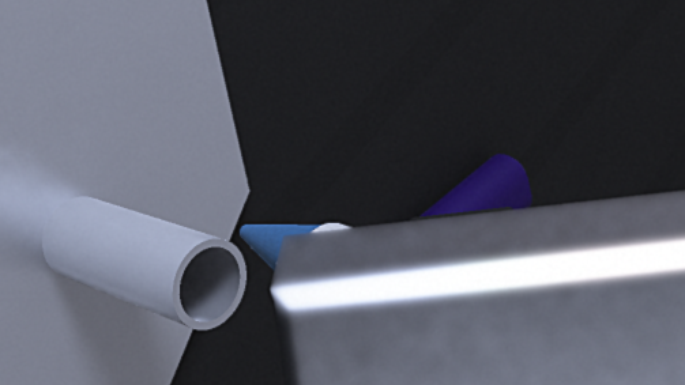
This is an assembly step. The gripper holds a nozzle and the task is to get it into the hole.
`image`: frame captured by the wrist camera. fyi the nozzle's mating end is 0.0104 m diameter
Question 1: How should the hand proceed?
Swing the nozzle's rear end 4° toward the top of the picture, pivoting on its leading end. Move the nozzle 8.8 mm toward the bottom of the picture and 7.8 mm further from the camera. Then guide it straight in.
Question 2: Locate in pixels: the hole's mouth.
[210, 284]
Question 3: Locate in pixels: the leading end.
[245, 231]
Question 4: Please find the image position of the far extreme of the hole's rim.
[237, 292]
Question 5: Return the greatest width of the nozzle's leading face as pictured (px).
15
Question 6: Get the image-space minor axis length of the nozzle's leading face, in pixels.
11
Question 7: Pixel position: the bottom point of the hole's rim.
[197, 321]
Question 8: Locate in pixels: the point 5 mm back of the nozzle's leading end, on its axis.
[267, 240]
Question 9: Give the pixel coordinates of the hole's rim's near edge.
[182, 275]
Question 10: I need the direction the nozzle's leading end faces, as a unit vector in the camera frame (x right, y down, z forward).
[-0.68, -0.22, 0.70]
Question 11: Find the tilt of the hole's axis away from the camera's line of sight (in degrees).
42
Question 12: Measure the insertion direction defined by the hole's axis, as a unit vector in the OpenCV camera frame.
[-0.72, -0.16, 0.67]
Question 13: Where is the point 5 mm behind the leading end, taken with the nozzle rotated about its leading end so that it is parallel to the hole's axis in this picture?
[269, 238]
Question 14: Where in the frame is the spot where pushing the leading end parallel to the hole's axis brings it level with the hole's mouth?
[192, 215]
